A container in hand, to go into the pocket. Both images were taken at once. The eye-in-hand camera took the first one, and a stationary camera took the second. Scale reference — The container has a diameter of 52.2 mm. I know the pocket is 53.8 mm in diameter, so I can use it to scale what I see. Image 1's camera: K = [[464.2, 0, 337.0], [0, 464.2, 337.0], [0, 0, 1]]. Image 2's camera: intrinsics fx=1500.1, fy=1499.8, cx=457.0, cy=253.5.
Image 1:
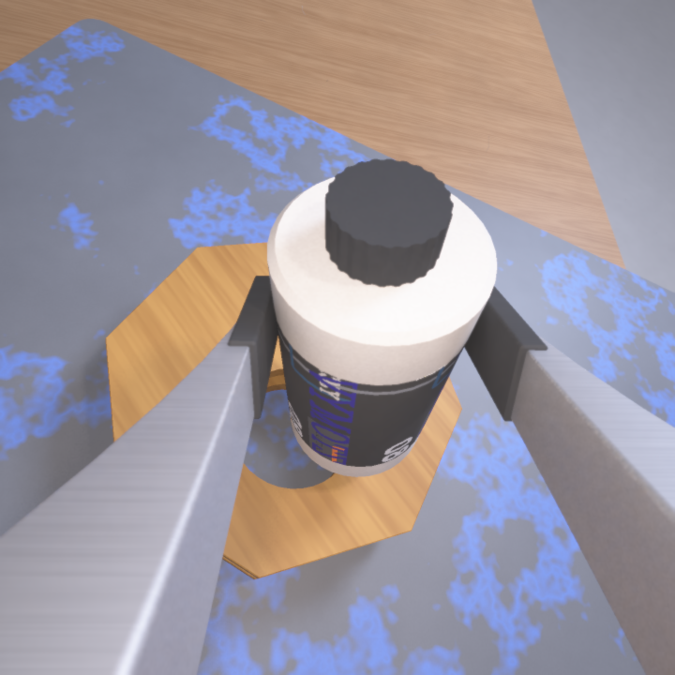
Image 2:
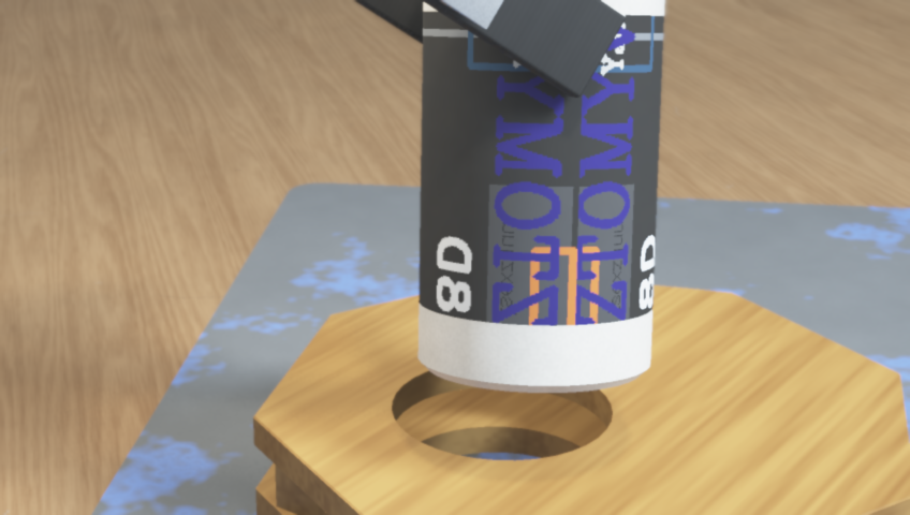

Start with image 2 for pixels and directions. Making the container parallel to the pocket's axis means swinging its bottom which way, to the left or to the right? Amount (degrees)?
0°

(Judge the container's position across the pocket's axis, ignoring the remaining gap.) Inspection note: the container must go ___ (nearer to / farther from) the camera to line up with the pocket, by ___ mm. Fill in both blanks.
Farther from, 20.4 mm

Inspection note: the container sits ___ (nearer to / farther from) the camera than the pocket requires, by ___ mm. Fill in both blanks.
Nearer to, 20.4 mm

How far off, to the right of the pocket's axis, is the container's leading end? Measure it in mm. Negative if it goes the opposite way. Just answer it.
7.1

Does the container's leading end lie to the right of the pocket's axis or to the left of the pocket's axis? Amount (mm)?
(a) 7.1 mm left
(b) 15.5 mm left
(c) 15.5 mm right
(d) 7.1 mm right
d

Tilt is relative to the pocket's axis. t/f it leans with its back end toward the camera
false

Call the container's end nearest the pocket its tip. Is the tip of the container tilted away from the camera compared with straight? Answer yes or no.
no
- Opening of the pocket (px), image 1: (294, 424)
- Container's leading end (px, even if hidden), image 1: (355, 413)
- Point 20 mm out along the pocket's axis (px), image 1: (302, 409)
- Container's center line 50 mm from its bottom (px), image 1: (365, 350)
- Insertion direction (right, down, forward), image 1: [-0.23, 0.46, 0.86]
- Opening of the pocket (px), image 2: (501, 406)
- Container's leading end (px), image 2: (533, 366)
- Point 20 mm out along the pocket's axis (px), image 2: (504, 331)
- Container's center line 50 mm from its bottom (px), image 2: (539, 145)
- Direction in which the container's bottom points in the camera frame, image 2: [-0.02, 0.99, 0.15]
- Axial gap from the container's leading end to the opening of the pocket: 20.7 mm
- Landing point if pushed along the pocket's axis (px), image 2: (530, 448)
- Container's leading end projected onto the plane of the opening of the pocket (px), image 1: (343, 428)

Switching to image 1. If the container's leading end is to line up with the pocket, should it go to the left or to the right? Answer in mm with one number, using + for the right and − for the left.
-21.6

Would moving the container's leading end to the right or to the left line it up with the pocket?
Left

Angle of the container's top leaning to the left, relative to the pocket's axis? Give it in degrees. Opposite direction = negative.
12

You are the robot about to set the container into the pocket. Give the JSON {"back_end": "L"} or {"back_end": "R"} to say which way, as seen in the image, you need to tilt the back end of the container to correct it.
{"back_end": "R"}
